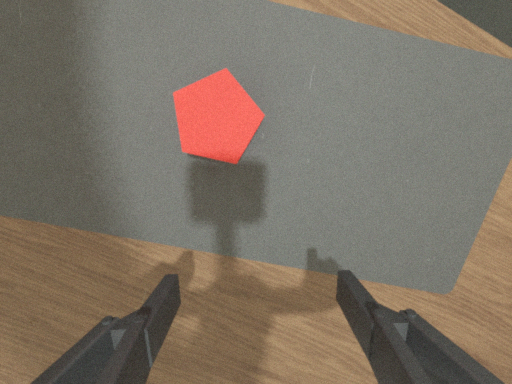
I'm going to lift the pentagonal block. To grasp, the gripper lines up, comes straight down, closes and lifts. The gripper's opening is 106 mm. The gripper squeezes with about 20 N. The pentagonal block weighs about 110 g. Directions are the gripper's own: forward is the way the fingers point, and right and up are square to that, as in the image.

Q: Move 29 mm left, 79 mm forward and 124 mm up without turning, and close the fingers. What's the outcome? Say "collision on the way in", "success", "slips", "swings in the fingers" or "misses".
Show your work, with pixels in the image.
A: Open fingertips: (161, 109) and (281, 107)
Their height above the table: 11 mm
Way in: clear.
The fingers overlap it by 25 mm from their tips.
Width at the pads: 70 mm
Once gripped, the pads press on it head-on.
Weight: about 110 g
Center of mass: (219, 121), 11 mm horizontally from the middle of where it's gripped
The pads can hold that.
Answer: success
